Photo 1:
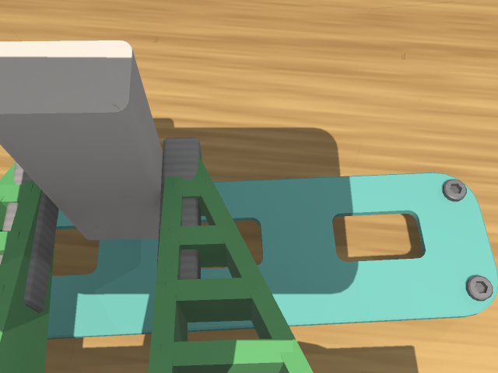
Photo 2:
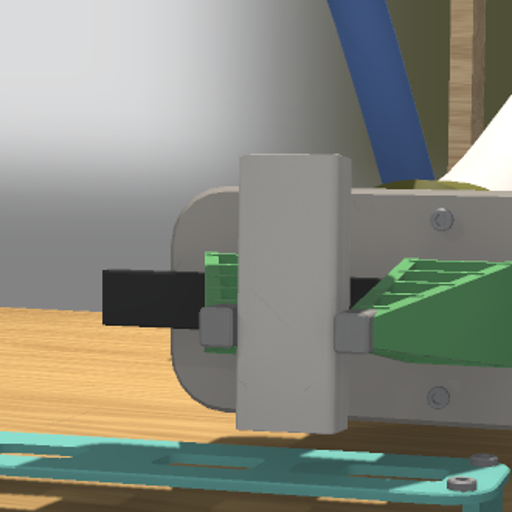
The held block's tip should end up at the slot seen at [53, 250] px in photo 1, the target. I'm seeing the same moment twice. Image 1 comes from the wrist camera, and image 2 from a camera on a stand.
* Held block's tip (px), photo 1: [130, 215]
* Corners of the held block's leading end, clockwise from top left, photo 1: [87, 193], [176, 191], [174, 238], [83, 240]
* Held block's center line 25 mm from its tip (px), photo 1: [102, 164]
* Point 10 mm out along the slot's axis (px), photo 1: [36, 235]
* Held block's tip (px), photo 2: [292, 429]
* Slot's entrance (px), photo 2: [394, 472]
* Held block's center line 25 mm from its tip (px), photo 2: [294, 293]
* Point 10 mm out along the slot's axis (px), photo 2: [395, 418]
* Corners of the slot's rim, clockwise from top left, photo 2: [333, 475], [350, 463], [453, 470], [441, 482]
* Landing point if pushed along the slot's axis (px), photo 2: [291, 471]
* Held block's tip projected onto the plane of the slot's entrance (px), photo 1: [137, 228]
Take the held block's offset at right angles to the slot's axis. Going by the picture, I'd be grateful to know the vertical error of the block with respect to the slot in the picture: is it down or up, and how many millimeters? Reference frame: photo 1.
Up, 5.3 mm
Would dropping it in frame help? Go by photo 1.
Yes
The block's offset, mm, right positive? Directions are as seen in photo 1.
18.2 mm
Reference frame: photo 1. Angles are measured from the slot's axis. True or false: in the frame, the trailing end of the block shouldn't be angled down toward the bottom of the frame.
True
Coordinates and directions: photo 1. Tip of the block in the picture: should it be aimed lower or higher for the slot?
lower
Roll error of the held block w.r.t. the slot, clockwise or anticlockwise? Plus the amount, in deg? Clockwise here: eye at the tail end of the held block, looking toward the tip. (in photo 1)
1 degree clockwise
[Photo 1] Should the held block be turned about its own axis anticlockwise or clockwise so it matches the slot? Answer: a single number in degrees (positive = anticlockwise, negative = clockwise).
+1
